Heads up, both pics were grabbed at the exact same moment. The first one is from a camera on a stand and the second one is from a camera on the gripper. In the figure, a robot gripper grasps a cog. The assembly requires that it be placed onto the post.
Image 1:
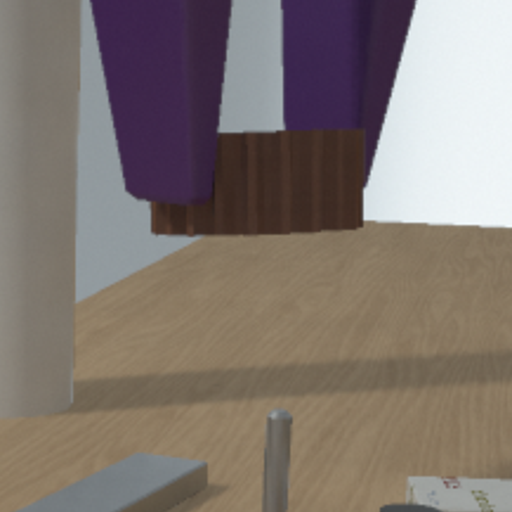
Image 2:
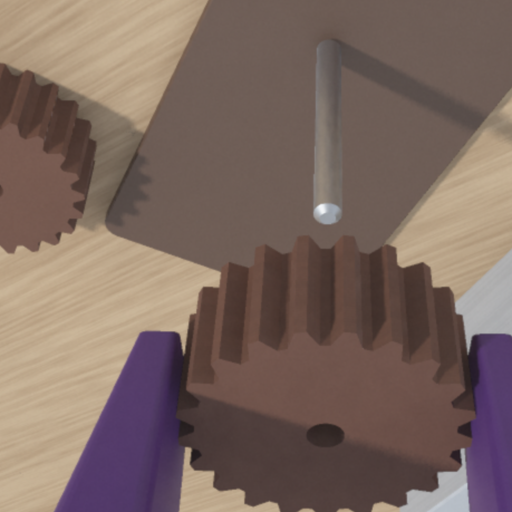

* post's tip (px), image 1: (279, 410)
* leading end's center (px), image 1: (256, 230)
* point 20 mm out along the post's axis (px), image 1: (285, 307)
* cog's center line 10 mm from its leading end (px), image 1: (256, 176)
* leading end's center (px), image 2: (325, 339)
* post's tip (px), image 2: (327, 218)
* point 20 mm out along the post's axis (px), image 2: (327, 304)
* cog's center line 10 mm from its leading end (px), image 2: (325, 391)
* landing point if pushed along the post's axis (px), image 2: (327, 184)
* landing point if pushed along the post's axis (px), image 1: (248, 403)
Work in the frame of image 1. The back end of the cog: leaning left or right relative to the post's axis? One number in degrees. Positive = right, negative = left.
-4
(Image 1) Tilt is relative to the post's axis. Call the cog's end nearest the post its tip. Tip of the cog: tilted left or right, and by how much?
Right by 4°
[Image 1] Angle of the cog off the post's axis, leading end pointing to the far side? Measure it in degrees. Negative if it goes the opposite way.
-3
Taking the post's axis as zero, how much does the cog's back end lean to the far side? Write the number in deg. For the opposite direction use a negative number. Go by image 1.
3
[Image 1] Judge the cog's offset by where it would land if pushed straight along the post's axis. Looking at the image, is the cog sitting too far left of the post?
Yes
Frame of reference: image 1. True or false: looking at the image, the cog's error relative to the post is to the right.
False
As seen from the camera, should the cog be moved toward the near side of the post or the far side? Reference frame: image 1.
near
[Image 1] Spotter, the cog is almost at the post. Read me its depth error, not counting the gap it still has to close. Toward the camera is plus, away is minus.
-5.0 mm
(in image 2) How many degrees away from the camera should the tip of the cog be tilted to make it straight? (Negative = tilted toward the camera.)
-5°
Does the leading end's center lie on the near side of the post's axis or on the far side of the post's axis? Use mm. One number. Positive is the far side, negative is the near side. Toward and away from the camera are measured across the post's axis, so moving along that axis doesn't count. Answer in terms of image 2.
-7.9
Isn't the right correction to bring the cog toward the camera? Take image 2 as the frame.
No
